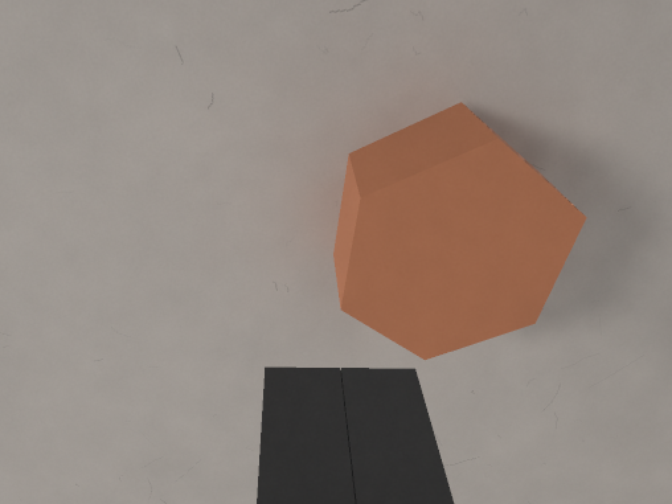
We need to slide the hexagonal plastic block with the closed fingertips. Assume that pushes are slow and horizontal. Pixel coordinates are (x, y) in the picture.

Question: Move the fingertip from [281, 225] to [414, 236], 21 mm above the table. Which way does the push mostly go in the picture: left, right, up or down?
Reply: right

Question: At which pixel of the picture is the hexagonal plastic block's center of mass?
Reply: [442, 238]

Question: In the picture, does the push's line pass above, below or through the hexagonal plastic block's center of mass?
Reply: Through it

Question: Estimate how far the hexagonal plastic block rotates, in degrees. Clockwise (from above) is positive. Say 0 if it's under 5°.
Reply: 0
